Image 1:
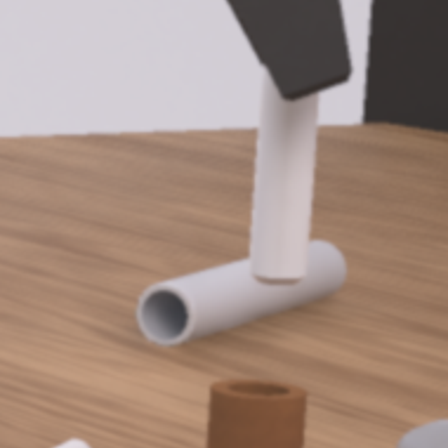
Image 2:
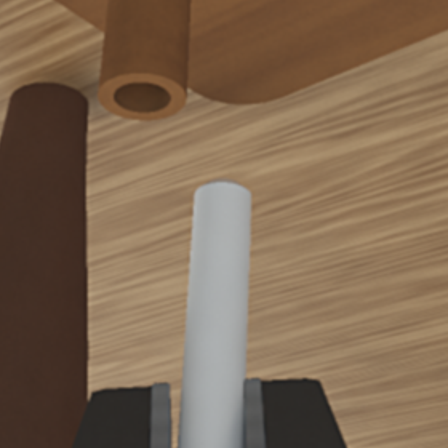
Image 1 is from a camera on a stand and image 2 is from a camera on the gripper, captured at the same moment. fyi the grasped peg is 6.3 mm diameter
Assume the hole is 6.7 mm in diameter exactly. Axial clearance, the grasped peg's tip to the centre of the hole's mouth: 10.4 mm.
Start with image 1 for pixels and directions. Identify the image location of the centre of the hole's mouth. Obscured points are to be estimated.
(258, 389)
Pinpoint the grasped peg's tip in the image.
(276, 282)
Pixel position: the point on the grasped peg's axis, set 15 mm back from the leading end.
(286, 149)
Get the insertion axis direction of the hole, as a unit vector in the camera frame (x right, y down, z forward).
[-0.02, 0.98, 0.19]
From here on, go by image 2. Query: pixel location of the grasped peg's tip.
(223, 187)
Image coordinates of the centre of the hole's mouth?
(142, 97)
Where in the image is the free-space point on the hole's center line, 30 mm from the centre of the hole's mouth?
(122, 366)
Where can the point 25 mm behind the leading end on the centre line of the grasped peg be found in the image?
(211, 430)
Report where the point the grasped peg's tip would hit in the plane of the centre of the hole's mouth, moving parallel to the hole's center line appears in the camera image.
(224, 105)
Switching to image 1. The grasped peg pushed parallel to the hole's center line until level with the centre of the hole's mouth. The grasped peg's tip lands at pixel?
(270, 373)
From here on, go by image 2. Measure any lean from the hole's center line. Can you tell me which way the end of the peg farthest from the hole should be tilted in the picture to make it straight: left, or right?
Right
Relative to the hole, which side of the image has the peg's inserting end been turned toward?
Right
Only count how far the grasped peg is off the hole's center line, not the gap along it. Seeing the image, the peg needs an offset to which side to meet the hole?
The left
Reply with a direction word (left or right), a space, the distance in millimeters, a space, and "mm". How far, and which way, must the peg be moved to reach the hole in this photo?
left 9.6 mm
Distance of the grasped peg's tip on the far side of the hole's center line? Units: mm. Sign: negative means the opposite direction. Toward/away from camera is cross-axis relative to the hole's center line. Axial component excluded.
+1.2
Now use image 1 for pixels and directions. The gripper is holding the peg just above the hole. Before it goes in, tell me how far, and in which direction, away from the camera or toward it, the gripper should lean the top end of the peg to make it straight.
1.9 degrees, away from the camera
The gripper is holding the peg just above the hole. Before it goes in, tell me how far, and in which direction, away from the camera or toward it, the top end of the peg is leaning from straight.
1.9 degrees, toward the camera
